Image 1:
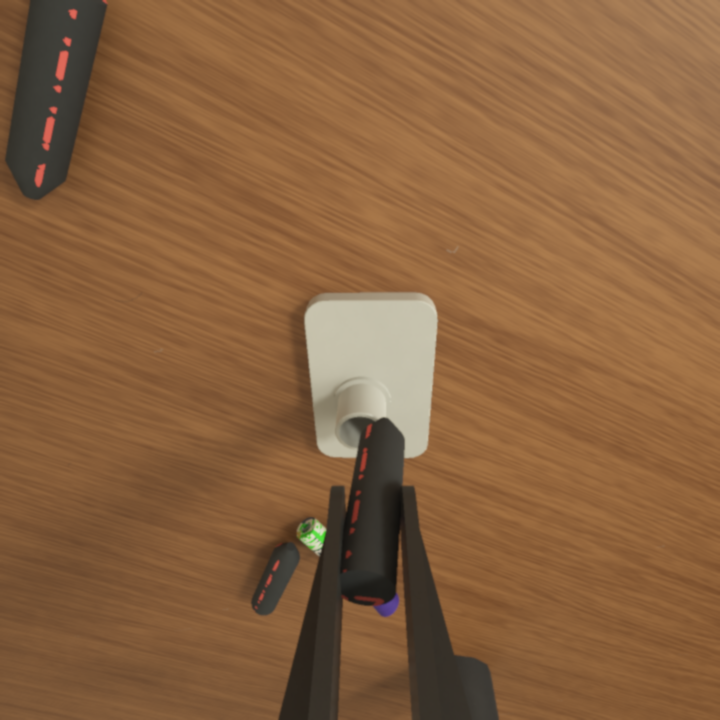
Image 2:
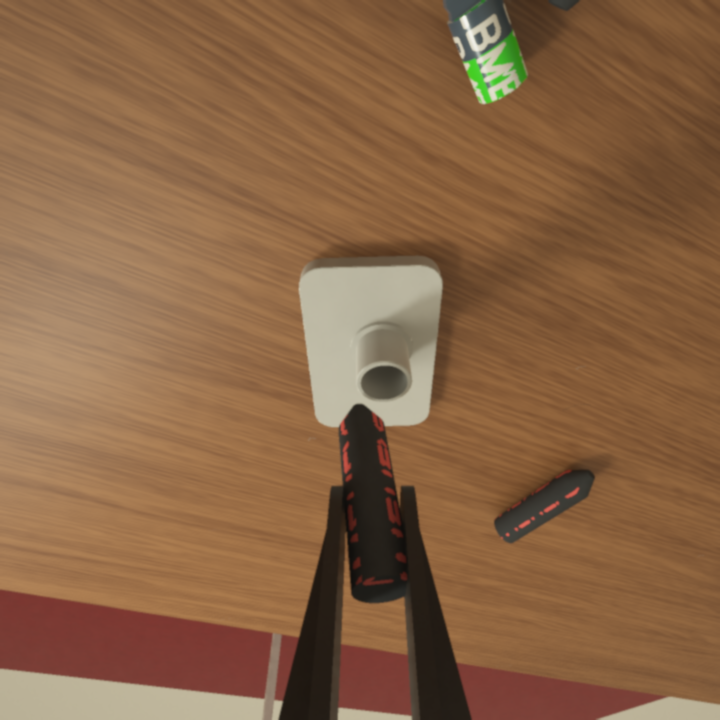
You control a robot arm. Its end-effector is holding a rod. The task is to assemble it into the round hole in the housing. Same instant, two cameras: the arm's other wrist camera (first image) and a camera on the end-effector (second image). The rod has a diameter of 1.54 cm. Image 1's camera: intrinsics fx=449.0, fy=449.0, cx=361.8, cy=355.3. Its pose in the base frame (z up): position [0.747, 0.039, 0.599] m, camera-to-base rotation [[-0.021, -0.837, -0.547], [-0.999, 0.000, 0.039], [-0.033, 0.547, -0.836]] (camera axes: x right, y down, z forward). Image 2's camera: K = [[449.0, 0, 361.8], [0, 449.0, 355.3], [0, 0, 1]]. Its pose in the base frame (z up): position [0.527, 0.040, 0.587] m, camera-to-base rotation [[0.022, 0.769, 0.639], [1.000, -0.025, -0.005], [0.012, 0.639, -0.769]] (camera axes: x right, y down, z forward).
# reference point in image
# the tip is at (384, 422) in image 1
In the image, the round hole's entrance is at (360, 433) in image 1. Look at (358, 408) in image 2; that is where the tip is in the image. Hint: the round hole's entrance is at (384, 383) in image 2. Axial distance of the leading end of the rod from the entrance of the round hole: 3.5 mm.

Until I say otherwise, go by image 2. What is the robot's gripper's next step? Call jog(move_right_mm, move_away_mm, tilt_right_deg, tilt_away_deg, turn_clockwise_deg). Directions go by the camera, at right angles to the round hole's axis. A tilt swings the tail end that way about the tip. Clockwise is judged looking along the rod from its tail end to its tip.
jog(9.0, -8.2, -5, 0, 0)
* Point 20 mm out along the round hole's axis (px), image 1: (358, 474)
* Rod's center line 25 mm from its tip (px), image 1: (378, 476)
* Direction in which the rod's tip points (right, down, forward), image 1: [0.12, -0.54, 0.83]
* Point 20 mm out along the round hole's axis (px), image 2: (387, 428)
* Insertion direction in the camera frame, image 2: [-0.01, -0.64, 0.77]
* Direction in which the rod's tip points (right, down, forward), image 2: [-0.10, -0.64, 0.76]
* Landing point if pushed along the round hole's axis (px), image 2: (358, 401)
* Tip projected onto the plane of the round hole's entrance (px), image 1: (384, 416)
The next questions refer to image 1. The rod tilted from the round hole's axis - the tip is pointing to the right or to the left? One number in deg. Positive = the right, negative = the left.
5
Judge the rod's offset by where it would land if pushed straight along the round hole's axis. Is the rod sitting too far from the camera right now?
No
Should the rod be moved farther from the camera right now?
Yes
